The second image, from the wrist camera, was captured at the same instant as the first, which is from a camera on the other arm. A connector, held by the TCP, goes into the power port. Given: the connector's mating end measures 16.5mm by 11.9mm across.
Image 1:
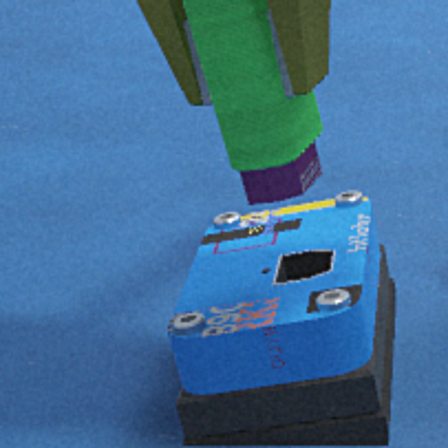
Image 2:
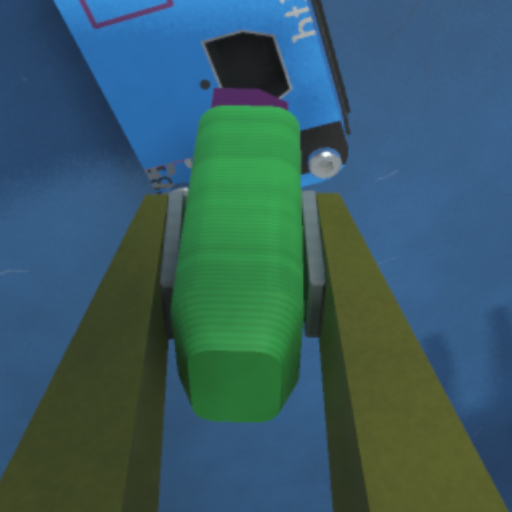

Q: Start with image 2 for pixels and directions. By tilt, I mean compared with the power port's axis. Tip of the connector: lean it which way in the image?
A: Left
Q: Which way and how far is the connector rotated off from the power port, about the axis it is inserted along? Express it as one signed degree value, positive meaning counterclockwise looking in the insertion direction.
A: -17°
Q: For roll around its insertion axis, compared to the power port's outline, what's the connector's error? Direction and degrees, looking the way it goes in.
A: Clockwise 17°
